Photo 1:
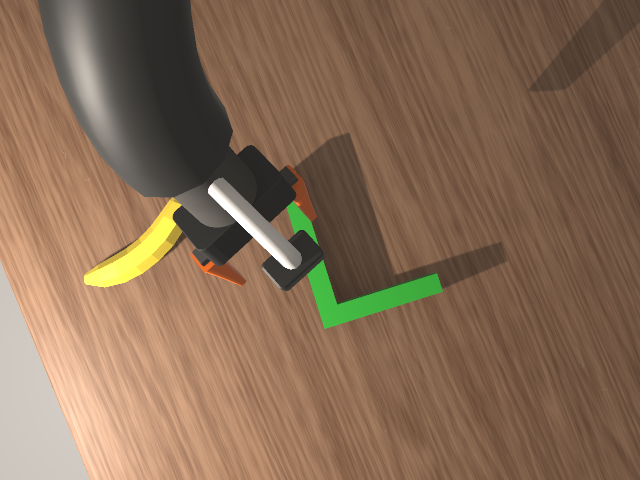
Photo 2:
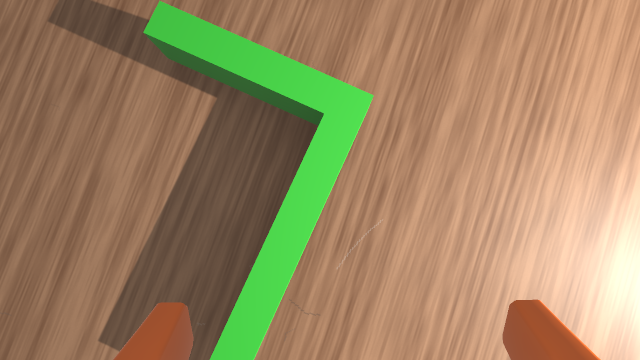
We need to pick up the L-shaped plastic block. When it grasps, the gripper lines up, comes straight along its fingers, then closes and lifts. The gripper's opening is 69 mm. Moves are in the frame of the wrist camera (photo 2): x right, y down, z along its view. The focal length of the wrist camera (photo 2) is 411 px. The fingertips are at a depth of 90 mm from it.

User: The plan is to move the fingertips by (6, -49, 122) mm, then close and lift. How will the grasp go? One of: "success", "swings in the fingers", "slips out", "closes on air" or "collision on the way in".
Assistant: success

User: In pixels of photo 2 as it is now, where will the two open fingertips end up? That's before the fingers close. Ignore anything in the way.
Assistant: (276, 145) and (410, 144)
